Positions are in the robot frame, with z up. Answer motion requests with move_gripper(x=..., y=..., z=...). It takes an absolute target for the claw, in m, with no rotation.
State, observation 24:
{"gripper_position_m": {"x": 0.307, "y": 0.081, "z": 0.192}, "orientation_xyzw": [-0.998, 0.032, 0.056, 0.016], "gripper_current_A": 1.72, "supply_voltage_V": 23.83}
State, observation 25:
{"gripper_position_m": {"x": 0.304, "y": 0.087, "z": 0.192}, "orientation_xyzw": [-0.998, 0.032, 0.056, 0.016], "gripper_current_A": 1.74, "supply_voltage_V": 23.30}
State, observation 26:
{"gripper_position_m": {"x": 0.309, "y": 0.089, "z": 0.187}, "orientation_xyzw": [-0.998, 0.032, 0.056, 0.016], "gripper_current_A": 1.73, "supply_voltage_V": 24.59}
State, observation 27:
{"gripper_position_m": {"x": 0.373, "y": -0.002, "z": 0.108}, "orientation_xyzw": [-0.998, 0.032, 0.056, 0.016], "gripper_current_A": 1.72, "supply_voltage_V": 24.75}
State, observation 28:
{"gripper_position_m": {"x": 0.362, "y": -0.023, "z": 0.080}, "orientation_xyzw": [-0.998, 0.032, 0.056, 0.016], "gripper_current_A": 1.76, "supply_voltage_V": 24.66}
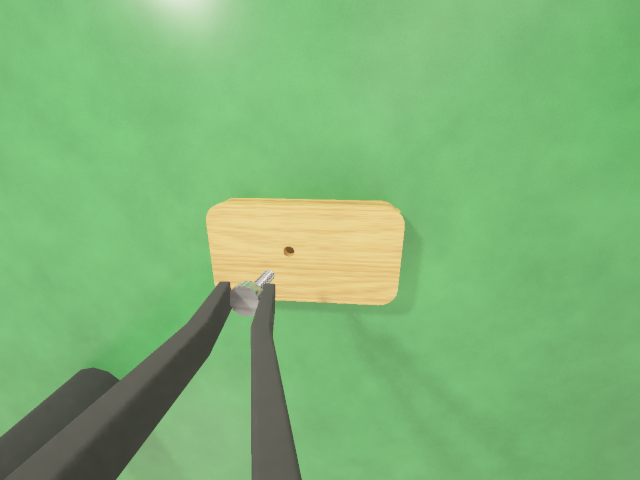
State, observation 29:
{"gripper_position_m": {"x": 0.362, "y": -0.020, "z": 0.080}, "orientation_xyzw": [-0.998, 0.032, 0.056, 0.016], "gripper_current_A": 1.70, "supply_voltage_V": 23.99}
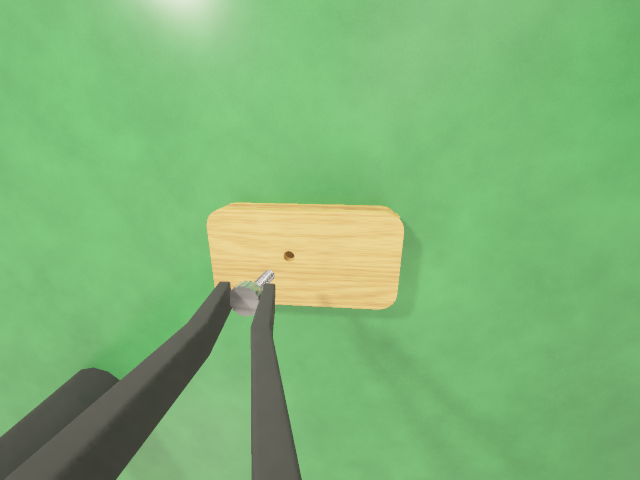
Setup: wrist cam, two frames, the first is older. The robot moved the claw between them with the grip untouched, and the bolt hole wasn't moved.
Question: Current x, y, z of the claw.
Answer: {"x": 0.362, "y": -0.020, "z": 0.080}
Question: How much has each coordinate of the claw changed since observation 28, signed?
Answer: {"x": 0.000, "y": 0.003, "z": 0.000}
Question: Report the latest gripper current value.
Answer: 1.70 A
